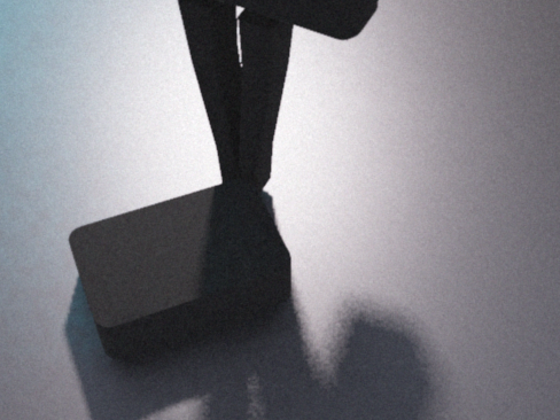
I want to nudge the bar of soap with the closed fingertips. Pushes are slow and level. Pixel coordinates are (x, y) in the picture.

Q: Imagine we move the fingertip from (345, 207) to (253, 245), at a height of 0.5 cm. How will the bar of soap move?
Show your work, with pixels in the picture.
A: In the picture, it goes mostly left.
The center of mass is at (181, 264). Projected to the push's height, it's at (183, 275).
The push's line passes through the center of mass.
Pushing left, through the center of mass, slides it with almost no turn.
Answer: It slides along with almost no turn.
